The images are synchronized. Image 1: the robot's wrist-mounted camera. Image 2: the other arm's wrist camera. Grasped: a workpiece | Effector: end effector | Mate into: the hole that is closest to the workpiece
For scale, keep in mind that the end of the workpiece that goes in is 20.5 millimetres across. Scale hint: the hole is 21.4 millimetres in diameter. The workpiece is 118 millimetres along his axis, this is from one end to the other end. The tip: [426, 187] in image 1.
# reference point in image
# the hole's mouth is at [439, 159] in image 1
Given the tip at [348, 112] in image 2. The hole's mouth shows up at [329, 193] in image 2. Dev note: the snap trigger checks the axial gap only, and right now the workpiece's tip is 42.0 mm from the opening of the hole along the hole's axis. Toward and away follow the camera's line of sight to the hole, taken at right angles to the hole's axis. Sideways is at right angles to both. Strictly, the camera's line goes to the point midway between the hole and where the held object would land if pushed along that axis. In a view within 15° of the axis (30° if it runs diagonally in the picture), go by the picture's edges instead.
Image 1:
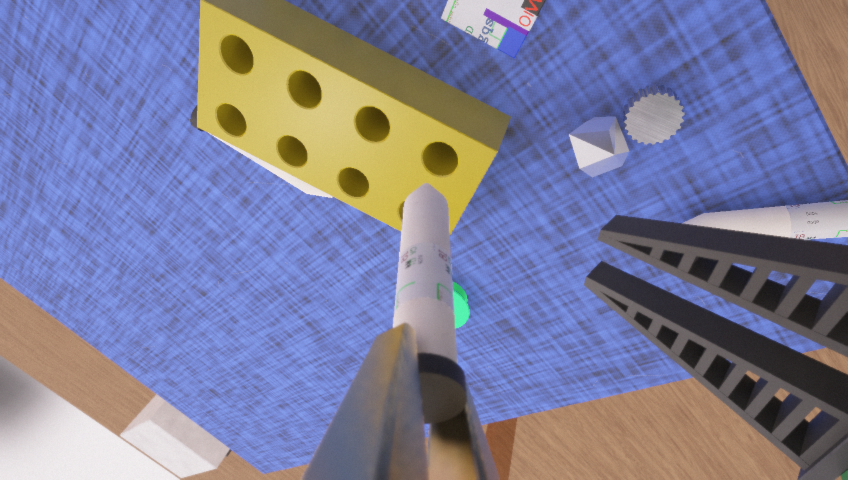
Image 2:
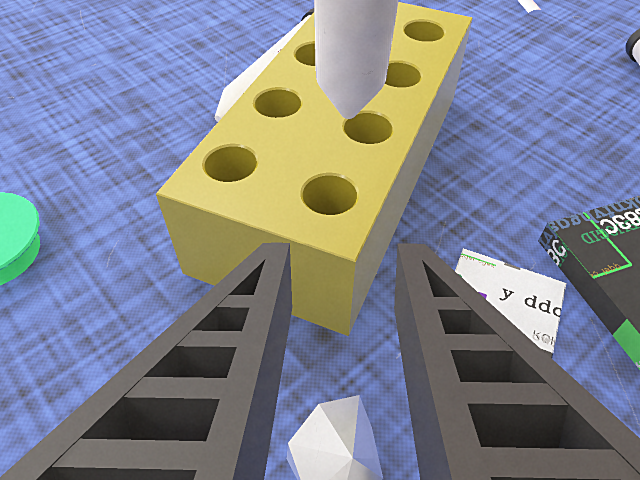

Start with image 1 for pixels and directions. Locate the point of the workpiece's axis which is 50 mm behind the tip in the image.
[425, 249]
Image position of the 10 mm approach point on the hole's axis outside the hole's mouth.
[435, 167]
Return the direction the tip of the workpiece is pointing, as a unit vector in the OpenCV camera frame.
[0.01, -0.60, 0.80]
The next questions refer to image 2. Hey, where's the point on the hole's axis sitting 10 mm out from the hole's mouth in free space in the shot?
[330, 174]
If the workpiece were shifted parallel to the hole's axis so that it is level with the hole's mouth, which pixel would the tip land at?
[343, 201]
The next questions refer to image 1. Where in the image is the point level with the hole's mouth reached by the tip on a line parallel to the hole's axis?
[447, 152]
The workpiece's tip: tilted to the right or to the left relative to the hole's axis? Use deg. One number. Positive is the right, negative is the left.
-15
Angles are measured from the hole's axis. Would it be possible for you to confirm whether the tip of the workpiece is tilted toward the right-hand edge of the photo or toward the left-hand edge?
It is tilted toward the left-hand edge.
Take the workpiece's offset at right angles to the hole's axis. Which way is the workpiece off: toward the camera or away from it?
Toward the camera, 6.7 mm.
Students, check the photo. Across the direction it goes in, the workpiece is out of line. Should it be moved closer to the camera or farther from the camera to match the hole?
Farther
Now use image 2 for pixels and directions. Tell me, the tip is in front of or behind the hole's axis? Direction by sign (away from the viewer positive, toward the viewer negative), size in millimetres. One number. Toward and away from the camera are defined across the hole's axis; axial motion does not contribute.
-4.2
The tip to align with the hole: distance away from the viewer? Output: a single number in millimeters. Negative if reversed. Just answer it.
4.2
